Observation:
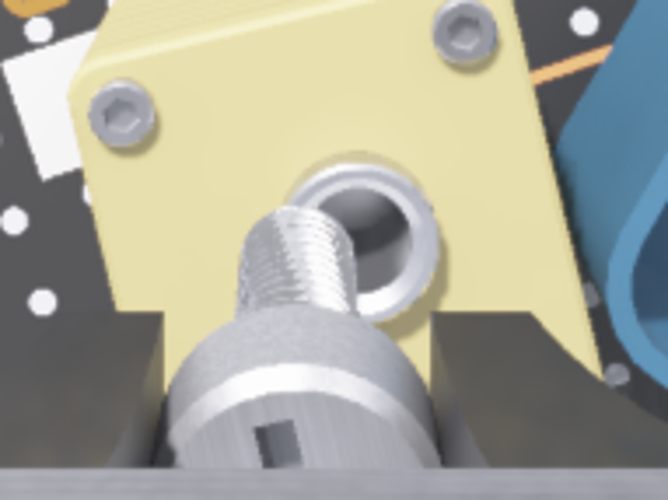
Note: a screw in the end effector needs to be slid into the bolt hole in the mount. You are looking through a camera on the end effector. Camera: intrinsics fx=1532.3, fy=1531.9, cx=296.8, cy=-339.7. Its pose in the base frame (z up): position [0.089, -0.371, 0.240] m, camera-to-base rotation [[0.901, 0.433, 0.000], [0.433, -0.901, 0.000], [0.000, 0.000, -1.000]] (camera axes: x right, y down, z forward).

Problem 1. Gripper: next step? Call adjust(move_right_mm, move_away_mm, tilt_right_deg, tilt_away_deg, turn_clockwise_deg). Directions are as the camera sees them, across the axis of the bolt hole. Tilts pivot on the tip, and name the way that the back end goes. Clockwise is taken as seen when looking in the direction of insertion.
adjust(5.7, 7.0, 0, -4, 0)
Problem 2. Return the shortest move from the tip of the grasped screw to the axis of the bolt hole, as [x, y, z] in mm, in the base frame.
[8.4, -3.4, 0.0]
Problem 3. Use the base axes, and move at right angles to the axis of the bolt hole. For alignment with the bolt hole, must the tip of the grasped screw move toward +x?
yes
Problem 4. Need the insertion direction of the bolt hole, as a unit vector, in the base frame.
[0.00, 0.00, -1.00]
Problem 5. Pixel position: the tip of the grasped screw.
[296, 259]
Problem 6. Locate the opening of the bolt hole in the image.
[358, 246]
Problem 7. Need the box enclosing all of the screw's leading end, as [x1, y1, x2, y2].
[240, 204, 352, 313]
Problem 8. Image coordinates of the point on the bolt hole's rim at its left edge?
[303, 249]
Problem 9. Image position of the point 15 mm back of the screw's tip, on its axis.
[297, 350]
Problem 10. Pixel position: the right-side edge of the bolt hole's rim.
[413, 243]
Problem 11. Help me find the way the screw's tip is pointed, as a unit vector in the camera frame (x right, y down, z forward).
[0.00, -0.07, 1.00]
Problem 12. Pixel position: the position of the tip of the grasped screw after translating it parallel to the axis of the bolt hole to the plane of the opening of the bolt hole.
[296, 178]
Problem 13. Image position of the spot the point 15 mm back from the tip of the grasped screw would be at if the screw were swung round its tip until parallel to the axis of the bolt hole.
[296, 337]
